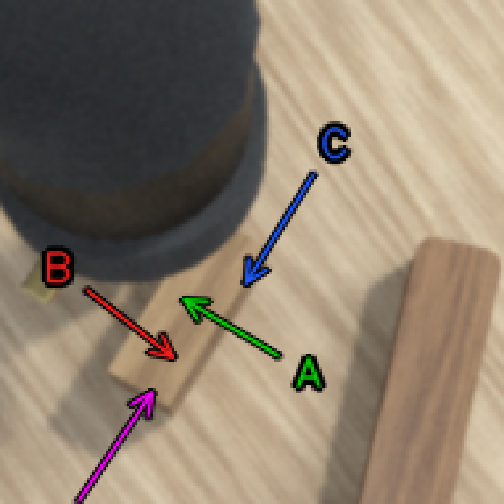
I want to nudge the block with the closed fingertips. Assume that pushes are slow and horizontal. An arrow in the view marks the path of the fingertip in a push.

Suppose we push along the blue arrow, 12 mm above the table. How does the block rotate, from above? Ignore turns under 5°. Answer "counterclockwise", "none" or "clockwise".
clockwise
